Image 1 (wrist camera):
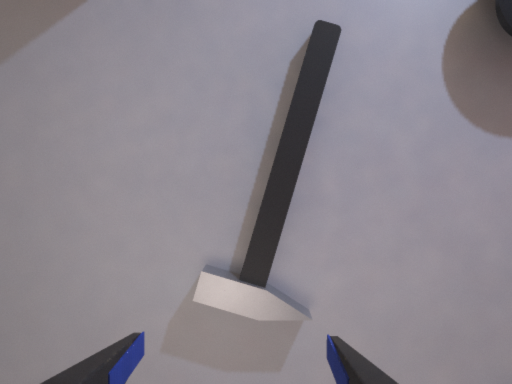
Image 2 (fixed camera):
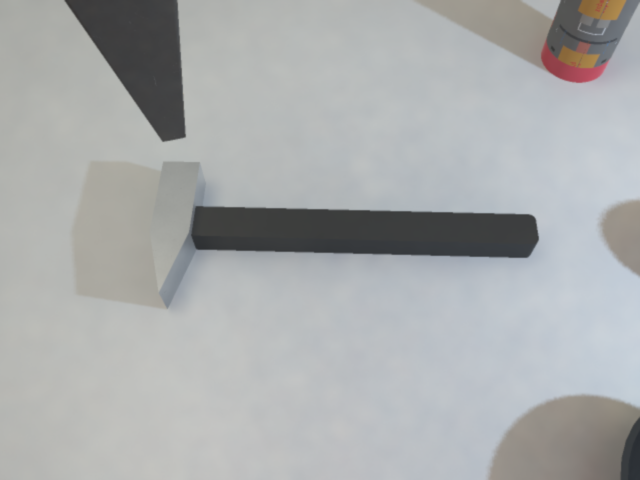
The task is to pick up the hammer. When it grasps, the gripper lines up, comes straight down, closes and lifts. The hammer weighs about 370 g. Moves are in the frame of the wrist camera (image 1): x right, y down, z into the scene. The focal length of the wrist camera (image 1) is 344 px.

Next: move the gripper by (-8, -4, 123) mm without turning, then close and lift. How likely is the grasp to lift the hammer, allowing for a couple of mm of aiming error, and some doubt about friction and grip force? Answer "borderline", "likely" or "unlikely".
borderline
